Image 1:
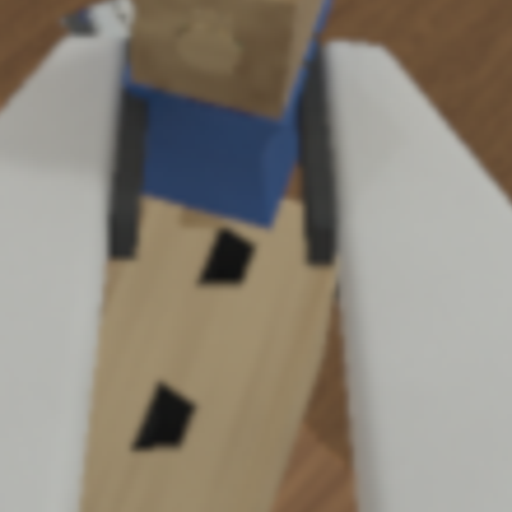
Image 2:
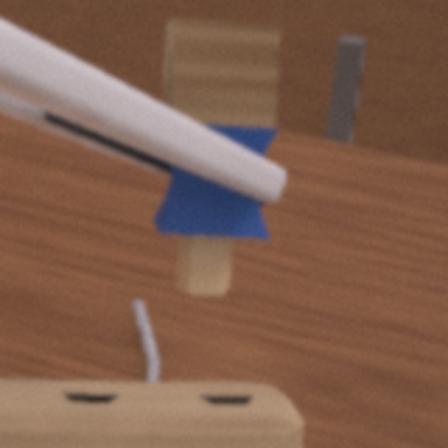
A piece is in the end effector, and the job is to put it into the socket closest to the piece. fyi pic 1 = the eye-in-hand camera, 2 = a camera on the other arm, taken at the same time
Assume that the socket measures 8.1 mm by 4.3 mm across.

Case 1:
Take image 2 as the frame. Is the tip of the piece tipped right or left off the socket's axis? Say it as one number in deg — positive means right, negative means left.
-2
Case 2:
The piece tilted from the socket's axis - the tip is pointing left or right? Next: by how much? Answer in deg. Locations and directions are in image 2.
2 degrees left
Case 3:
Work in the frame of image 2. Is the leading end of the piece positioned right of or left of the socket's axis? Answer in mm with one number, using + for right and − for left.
-3.9
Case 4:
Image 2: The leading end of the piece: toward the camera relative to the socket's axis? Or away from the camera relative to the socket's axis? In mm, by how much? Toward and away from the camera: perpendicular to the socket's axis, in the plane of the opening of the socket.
0.5 mm away
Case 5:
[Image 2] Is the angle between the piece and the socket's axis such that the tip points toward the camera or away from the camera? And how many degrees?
1 degree away
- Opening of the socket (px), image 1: (229, 259)
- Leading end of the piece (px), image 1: (212, 204)
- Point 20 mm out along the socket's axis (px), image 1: (237, 142)
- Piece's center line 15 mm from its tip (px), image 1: (223, 101)
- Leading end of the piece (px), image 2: (204, 292)
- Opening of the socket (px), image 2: (227, 399)
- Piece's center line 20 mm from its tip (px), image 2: (214, 146)
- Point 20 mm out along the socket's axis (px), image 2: (234, 257)
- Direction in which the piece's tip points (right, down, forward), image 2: [-0.06, 1.00, 0.05]
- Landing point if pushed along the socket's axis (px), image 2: (199, 397)
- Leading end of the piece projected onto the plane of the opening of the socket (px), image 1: (207, 288)
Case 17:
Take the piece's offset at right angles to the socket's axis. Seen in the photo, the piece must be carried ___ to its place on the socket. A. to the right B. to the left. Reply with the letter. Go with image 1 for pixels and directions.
A
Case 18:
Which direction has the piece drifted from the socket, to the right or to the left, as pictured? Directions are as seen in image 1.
It has drifted to the left.
